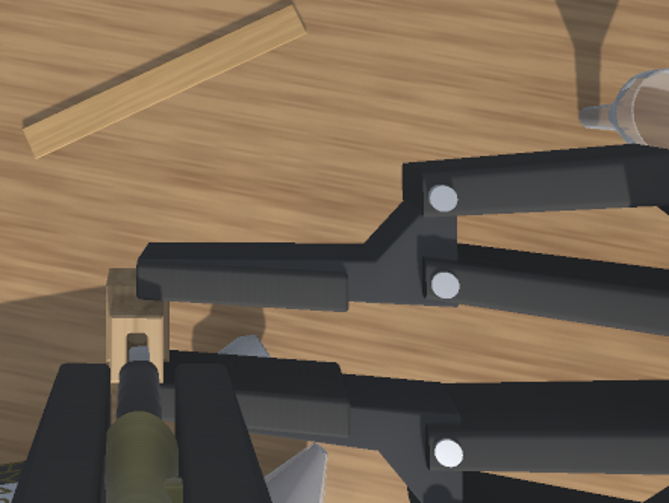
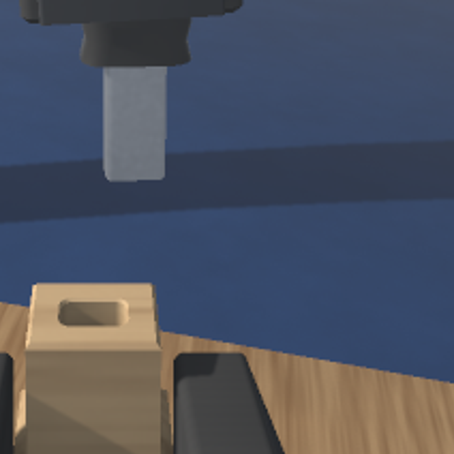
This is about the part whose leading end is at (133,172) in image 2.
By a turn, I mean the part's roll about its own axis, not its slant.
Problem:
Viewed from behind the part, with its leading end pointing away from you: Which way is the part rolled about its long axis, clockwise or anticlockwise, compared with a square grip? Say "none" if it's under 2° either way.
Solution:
Anticlockwise
